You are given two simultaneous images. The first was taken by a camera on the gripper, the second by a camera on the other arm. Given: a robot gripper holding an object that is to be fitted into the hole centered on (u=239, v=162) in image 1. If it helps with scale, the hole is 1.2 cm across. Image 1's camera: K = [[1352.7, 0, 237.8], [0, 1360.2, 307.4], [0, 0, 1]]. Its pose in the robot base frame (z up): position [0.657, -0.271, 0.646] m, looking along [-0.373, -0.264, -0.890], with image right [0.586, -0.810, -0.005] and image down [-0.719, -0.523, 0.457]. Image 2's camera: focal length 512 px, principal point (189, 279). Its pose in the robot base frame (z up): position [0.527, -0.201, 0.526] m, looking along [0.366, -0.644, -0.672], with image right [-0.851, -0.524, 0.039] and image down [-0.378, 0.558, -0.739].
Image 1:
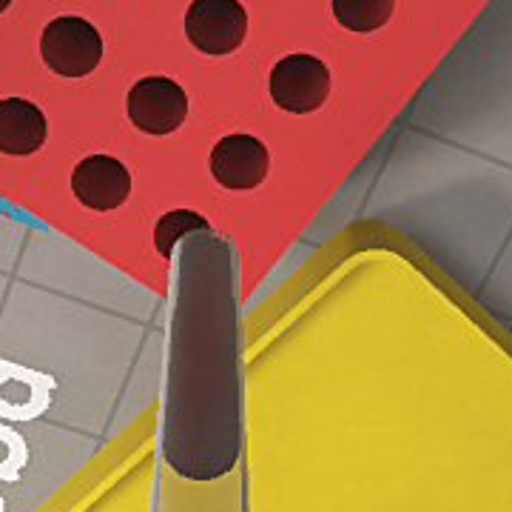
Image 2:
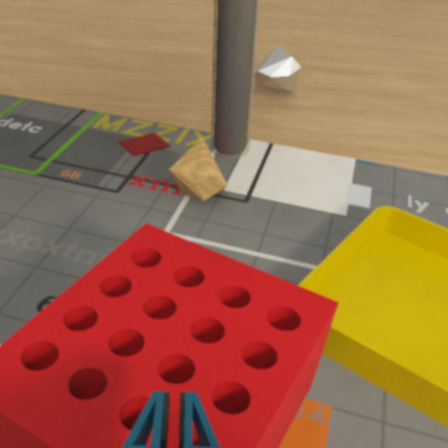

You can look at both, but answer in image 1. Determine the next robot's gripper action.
Swing the object's rear end 3° farther from the camera, pivoting on its tip. Move the object 5.3 mm right and 7.9 mm farther from the camera. Then push it straight in.
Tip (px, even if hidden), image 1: (205, 257)
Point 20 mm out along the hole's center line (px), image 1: (239, 201)
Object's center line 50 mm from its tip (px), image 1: (202, 418)
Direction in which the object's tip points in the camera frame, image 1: [-0.01, -0.42, 0.91]
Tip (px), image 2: (229, 150)
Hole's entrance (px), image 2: (234, 296)
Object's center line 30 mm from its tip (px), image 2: (235, 35)
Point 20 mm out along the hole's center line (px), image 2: (240, 254)
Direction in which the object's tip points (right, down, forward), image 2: [0.01, 0.75, 0.66]
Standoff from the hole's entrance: 61.4 mm
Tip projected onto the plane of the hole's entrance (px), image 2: (214, 306)
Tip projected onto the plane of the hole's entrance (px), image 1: (213, 122)
